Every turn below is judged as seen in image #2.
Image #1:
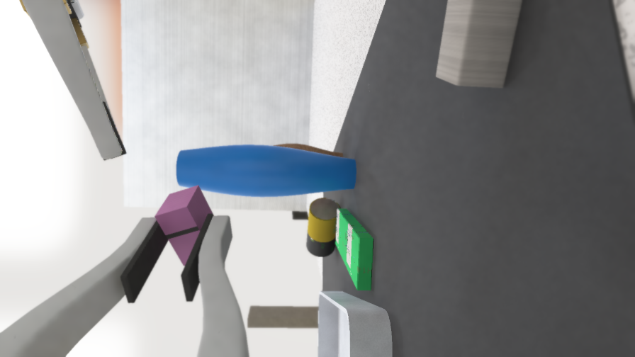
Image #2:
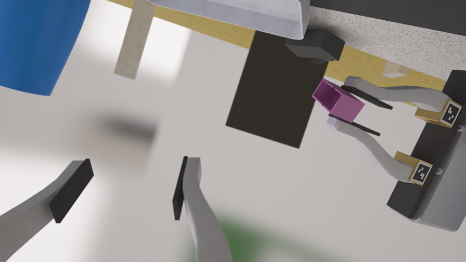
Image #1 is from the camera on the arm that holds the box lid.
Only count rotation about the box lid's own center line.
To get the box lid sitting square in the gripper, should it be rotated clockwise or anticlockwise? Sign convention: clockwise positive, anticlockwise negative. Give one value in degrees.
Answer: -17
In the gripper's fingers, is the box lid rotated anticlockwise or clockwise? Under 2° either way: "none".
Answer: clockwise
